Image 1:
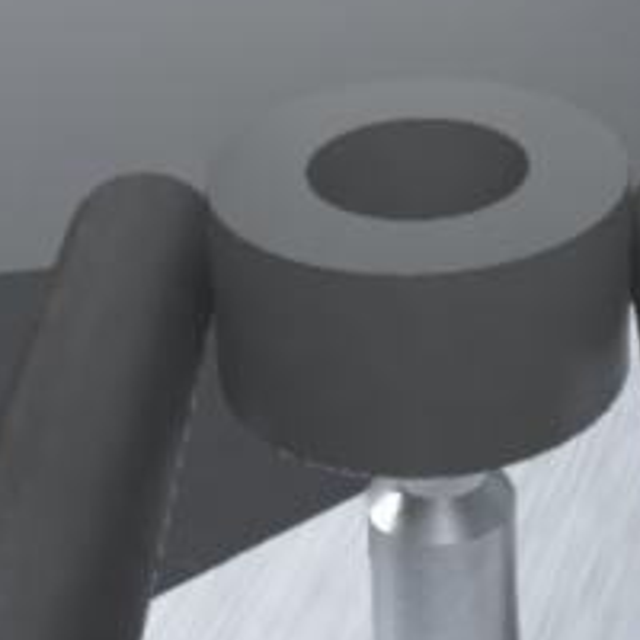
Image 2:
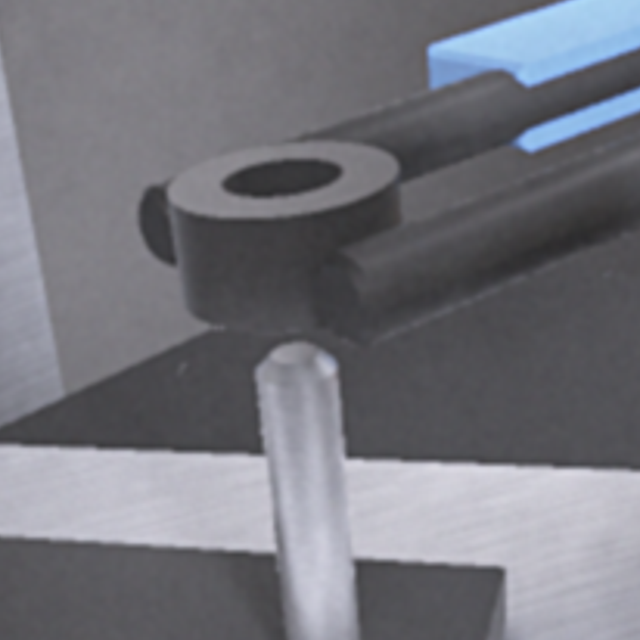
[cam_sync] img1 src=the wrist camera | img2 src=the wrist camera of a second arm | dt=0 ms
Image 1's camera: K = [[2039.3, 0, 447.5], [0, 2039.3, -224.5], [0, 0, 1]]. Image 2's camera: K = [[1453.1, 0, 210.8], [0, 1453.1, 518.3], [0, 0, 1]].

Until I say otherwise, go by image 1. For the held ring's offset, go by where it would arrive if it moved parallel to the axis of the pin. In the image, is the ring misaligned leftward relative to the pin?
Yes
